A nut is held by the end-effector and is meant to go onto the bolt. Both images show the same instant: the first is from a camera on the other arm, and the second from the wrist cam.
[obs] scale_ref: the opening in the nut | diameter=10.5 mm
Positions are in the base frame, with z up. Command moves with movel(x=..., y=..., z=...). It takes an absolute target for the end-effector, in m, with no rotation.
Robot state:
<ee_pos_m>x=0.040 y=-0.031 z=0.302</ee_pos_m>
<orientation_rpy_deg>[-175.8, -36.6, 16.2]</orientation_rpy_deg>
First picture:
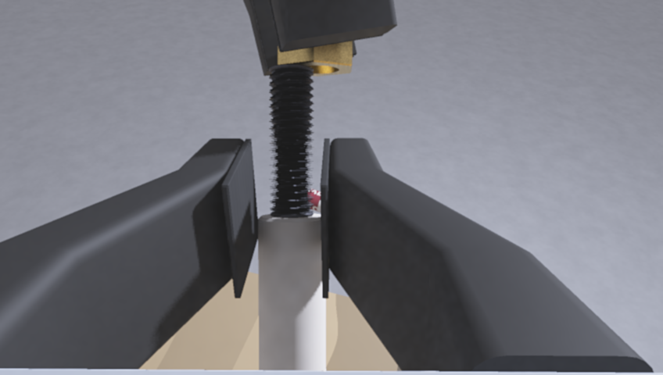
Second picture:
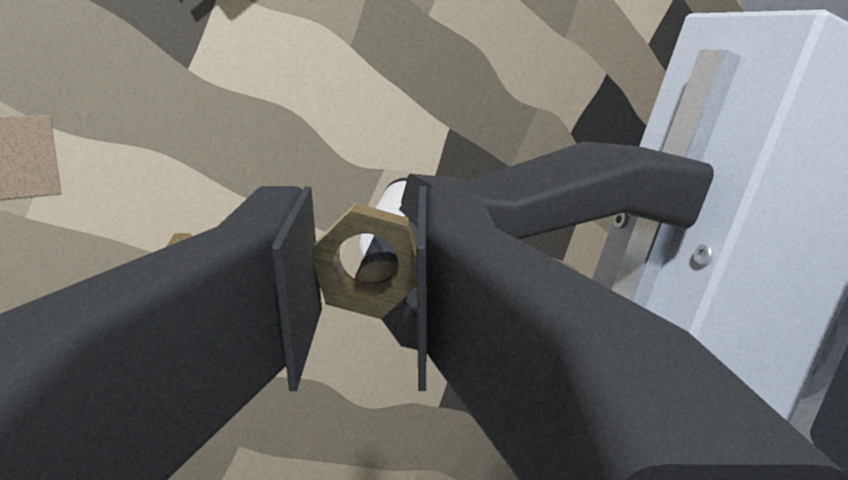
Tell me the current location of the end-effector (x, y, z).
x=0.040 y=-0.031 z=0.302
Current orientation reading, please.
[-175.8, -36.6, 16.2]
